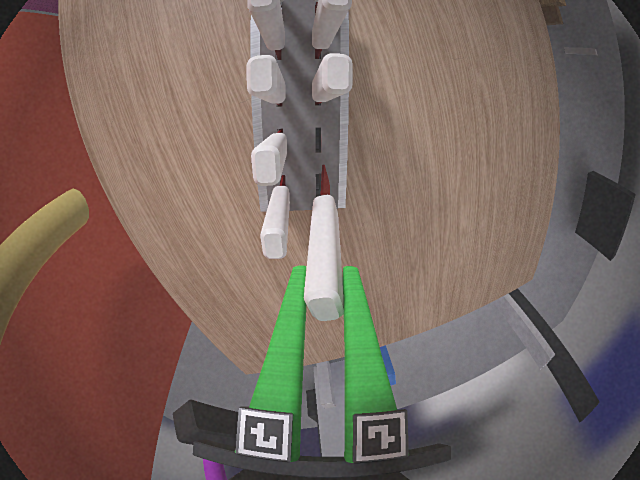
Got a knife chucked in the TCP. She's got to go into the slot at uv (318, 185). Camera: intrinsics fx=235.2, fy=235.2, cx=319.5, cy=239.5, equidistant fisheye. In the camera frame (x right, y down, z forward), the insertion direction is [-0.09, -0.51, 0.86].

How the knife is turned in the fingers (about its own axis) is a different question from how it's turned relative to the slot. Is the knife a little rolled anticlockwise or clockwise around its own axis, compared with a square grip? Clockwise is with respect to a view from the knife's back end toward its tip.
Anticlockwise
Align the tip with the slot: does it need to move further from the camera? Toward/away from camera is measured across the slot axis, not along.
Yes
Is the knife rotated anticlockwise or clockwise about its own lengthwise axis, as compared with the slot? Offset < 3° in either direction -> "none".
Anticlockwise
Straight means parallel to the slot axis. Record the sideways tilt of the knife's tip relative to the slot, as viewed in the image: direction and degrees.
Right, 9°
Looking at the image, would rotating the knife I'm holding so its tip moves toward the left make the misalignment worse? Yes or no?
No
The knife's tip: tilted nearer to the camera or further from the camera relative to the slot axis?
Nearer
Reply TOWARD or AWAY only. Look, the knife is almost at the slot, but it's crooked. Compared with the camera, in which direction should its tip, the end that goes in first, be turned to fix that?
AWAY
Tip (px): (326, 171)
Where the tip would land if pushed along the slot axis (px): (324, 169)
